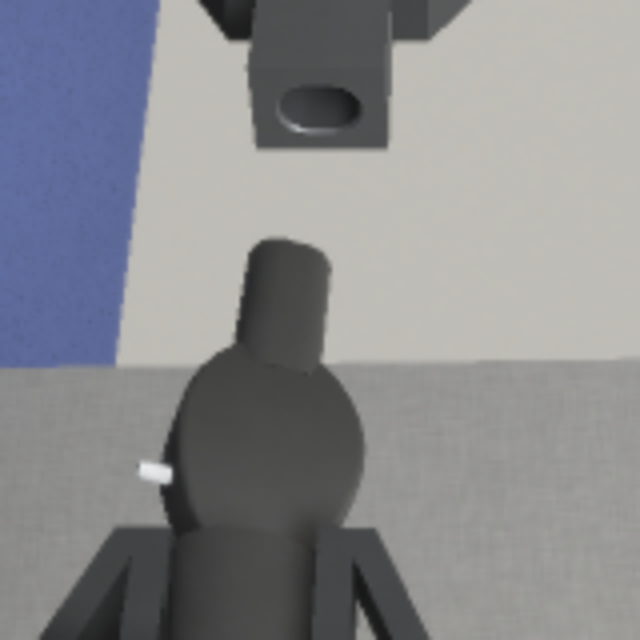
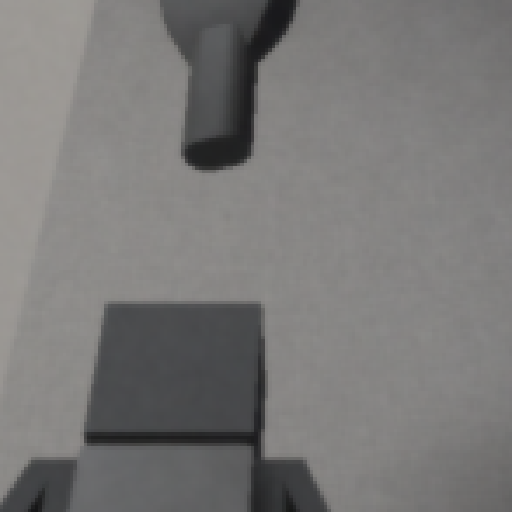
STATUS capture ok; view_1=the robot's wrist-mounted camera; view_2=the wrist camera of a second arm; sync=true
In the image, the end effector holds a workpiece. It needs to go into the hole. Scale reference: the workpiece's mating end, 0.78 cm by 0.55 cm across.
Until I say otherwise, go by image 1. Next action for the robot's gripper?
Swing the workpiece's rear end 9° away from the viewer, pivoting on its tip. Turn it 19° anticlockwise, as seen from its rear end. Move the workpiece 1.4 mm to the right and 2.7 mm away from the viewer. Then push it straight in.
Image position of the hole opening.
(319, 110)
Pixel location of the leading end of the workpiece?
(289, 262)
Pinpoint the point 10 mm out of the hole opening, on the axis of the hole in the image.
(312, 178)
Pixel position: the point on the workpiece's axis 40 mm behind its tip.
(241, 621)
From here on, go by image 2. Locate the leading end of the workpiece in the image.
(216, 154)
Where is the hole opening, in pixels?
(188, 344)
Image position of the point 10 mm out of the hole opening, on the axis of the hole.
(197, 266)
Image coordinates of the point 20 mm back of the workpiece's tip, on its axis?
(227, 20)
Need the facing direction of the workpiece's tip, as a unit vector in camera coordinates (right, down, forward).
[0.00, 0.74, -0.68]
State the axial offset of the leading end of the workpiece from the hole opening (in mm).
23.7 mm
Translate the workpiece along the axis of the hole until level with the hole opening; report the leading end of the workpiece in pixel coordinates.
(198, 324)
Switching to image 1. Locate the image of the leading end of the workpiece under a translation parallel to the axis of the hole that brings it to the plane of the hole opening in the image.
(307, 89)
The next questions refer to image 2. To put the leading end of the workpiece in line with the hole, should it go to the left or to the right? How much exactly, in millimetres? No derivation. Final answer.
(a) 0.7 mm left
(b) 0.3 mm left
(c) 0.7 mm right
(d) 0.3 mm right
a
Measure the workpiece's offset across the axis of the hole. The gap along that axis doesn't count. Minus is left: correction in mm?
-0.7 mm
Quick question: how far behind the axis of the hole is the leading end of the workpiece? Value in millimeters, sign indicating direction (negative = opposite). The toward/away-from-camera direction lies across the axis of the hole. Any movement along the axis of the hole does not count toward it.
-3.0
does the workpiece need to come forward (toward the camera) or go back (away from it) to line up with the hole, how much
back, 3.0 mm
